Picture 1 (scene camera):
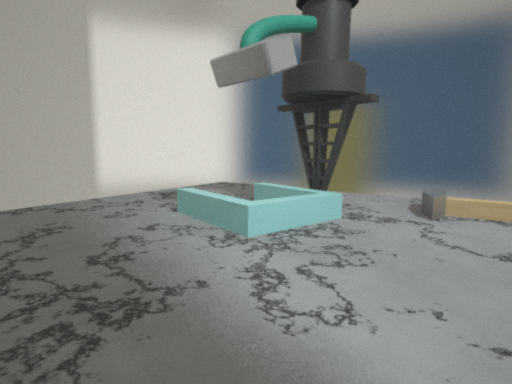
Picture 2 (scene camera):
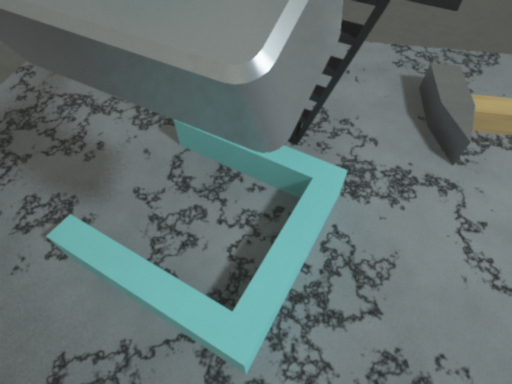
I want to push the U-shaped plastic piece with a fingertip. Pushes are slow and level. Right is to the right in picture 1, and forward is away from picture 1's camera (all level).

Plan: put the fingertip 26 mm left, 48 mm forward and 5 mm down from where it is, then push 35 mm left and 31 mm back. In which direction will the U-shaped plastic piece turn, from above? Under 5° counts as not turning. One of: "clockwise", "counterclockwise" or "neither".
counterclockwise
